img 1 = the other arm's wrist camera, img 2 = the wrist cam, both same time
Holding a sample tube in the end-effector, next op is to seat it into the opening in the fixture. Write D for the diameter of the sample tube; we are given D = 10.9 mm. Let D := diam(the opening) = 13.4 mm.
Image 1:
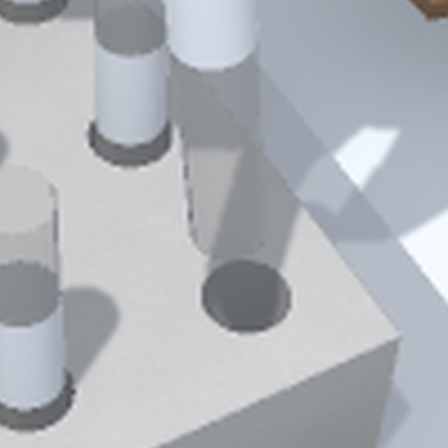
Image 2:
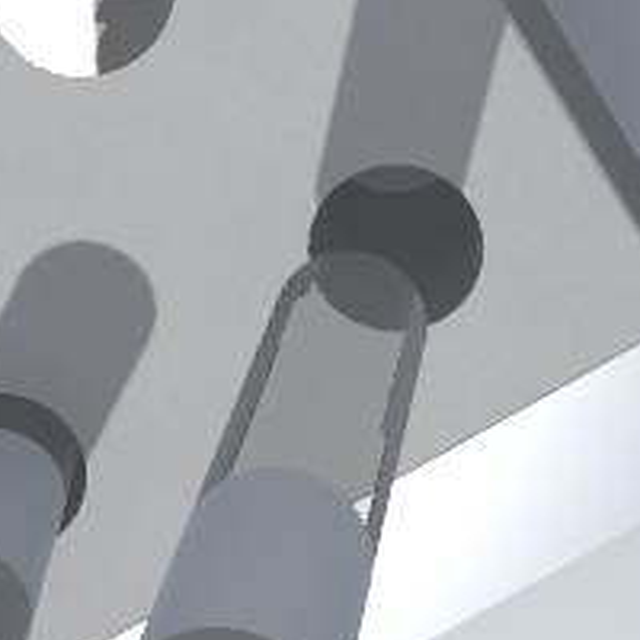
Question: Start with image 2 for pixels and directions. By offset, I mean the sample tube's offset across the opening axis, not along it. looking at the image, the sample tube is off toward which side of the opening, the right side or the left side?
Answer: the left side

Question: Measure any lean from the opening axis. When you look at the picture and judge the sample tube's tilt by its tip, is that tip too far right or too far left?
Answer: The tip is too far right.

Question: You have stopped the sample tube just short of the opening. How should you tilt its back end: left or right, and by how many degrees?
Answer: Right, 6°

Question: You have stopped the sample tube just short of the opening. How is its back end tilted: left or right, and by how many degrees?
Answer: Left, 6°
